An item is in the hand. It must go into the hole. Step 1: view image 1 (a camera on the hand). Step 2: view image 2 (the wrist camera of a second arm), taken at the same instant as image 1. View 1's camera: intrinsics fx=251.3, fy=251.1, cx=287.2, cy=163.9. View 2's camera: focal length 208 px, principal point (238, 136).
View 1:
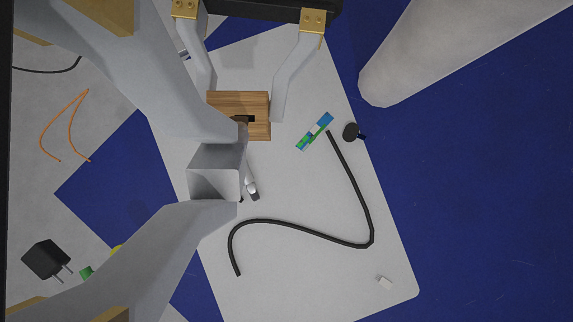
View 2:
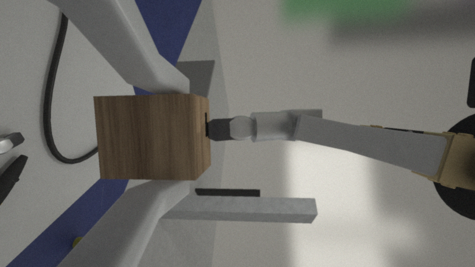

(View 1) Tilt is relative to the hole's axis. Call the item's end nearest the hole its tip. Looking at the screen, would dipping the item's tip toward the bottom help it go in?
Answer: Yes
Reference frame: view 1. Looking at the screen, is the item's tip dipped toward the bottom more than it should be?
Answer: No
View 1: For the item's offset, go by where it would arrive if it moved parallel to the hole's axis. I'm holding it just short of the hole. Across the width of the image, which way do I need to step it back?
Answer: To the right.
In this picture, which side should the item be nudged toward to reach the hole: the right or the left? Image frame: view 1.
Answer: It should be nudged toward the right.
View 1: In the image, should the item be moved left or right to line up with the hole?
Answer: Right
